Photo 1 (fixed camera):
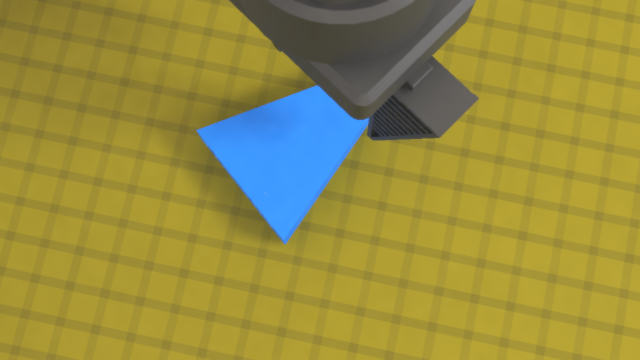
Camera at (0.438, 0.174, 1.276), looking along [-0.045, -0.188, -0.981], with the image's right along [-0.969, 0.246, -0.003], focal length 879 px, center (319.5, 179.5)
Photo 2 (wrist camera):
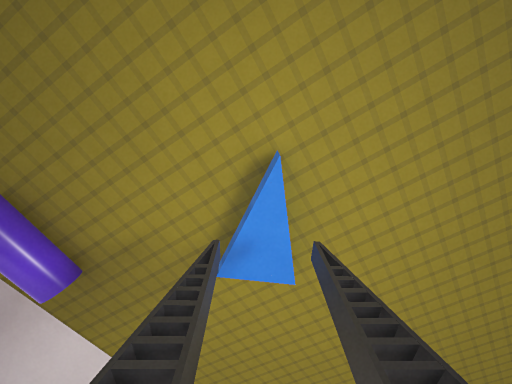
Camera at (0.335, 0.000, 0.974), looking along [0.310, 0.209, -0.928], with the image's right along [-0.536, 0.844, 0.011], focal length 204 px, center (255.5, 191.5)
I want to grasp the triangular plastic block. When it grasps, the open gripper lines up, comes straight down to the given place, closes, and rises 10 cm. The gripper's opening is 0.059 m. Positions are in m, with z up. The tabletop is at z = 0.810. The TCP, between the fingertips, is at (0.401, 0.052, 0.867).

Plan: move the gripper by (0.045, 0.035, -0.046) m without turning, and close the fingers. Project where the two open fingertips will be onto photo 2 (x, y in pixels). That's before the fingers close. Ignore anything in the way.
(237, 267) and (298, 268)

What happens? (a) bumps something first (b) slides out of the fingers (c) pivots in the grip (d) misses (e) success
a

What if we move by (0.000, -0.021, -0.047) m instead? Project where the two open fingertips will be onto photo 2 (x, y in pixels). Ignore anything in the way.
(206, 202) and (277, 203)

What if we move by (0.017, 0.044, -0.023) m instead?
(262, 269) and (334, 270)

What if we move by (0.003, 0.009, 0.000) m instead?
(229, 258) and (320, 259)

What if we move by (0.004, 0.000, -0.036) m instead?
(224, 224) and (297, 225)

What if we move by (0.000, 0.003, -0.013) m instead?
(226, 239) and (310, 240)

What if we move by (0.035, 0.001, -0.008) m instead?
(199, 277) and (280, 278)

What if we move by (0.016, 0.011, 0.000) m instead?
(222, 272) and (310, 273)

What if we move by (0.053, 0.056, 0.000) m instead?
(251, 328) and (326, 329)
